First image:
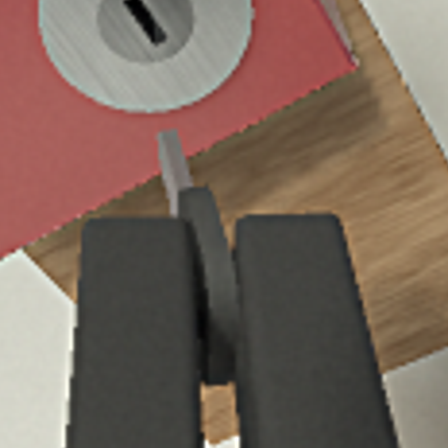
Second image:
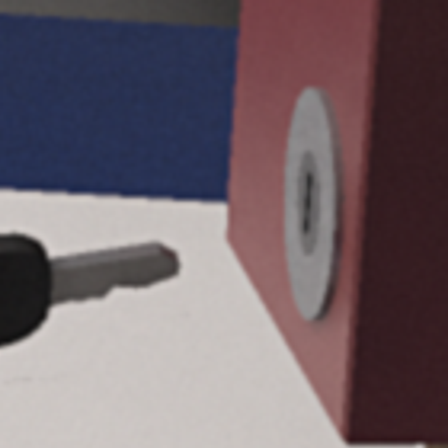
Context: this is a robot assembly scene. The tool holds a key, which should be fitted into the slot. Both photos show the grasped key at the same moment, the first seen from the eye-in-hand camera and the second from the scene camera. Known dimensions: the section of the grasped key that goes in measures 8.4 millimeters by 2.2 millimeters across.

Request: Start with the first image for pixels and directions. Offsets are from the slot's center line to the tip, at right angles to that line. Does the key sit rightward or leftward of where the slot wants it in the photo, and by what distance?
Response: Rightward, 2.4 mm
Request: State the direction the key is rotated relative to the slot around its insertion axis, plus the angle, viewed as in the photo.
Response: clockwise, 32.1°
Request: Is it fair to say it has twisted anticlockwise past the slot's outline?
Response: No
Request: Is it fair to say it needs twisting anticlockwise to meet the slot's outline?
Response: Yes
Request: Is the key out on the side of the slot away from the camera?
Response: Yes
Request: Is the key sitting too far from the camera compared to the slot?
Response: Yes
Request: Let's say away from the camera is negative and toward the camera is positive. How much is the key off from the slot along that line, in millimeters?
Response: -10.0 mm
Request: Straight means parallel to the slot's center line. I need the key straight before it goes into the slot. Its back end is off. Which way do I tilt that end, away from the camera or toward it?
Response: Toward the camera.
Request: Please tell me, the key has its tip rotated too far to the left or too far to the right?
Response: Too far to the left.
